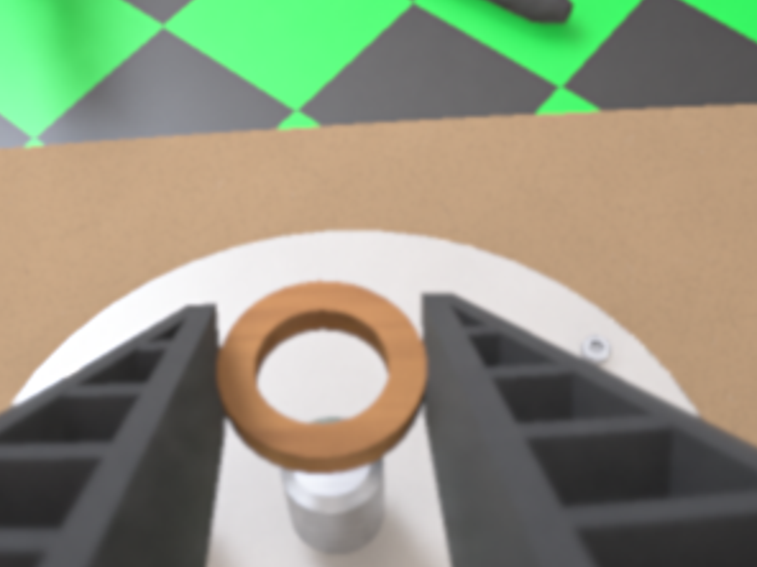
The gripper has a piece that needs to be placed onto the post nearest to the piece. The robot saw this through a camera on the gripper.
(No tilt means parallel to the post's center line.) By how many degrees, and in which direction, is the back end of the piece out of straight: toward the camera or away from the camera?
5°, away from the camera

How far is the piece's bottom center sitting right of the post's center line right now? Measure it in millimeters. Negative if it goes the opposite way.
0

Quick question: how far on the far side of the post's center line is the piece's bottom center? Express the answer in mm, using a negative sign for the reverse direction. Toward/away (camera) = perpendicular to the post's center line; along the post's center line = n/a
0
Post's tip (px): (331, 458)
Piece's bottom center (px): (322, 385)
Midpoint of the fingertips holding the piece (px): (322, 362)
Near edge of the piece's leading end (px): (334, 475)
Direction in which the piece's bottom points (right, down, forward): [0.04, 0.61, 0.79]
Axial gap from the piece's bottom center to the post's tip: 25 mm
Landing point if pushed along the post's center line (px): (331, 458)
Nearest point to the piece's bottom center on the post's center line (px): (322, 386)
